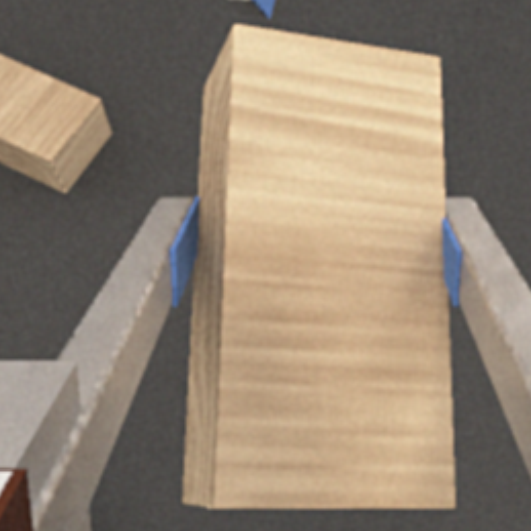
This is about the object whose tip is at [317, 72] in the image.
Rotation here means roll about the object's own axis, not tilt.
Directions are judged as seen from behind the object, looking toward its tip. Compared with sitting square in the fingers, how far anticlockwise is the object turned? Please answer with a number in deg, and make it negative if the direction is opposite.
-18
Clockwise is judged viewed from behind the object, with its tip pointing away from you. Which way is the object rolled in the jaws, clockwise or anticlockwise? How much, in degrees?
18° clockwise
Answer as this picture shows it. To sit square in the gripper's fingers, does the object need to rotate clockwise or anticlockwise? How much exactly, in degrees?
18° anticlockwise
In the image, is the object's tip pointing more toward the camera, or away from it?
away
